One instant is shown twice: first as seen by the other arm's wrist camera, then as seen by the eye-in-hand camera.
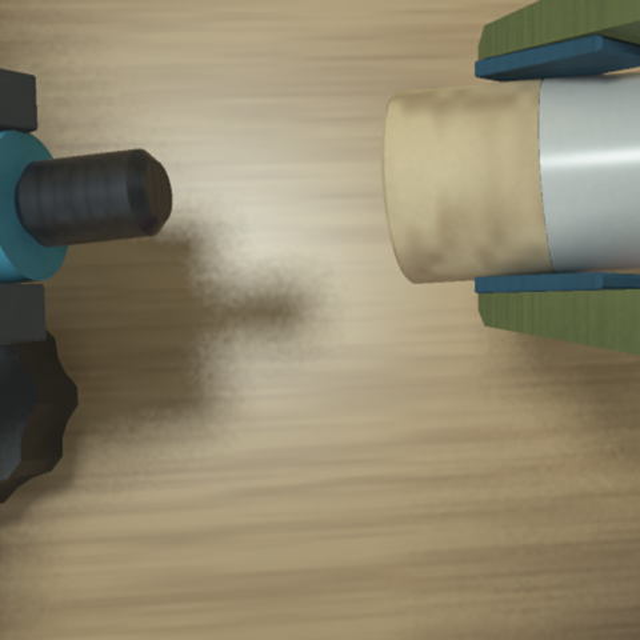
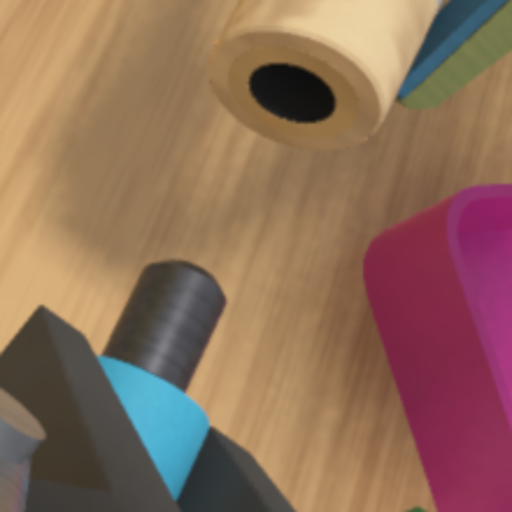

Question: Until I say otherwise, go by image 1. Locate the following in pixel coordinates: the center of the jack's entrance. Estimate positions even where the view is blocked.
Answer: [405, 188]
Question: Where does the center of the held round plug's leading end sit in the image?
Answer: [159, 190]
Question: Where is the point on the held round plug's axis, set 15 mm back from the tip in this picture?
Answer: [22, 206]
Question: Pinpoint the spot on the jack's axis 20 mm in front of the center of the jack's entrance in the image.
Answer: [216, 201]
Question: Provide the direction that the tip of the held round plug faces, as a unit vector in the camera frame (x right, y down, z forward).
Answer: [0.99, -0.10, -0.11]
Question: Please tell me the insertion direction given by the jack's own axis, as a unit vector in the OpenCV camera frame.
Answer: [0.99, -0.06, -0.11]
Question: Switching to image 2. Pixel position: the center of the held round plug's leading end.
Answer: [188, 276]
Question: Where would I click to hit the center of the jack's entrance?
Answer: [291, 93]
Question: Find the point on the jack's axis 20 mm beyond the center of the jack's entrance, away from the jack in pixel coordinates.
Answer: [214, 242]
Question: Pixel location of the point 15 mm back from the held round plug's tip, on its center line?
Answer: [128, 404]
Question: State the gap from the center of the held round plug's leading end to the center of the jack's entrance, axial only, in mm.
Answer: 25.5 mm
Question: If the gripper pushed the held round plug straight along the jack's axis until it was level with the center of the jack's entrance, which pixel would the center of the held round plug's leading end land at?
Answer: [290, 82]
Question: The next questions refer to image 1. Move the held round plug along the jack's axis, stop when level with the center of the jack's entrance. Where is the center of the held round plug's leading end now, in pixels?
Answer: [402, 173]
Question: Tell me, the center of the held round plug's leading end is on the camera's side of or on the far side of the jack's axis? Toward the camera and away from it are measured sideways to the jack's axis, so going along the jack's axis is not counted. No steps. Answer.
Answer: Camera's side
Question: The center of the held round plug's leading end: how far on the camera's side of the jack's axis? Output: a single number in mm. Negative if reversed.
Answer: +1.0
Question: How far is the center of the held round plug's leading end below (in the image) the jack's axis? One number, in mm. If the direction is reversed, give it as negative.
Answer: -1.5
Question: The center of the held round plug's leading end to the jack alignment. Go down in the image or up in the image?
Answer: Down
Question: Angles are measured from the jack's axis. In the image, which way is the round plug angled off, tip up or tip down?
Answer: Tip up
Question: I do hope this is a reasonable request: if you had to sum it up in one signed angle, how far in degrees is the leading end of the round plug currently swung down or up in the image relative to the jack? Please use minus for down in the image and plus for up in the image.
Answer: +2°
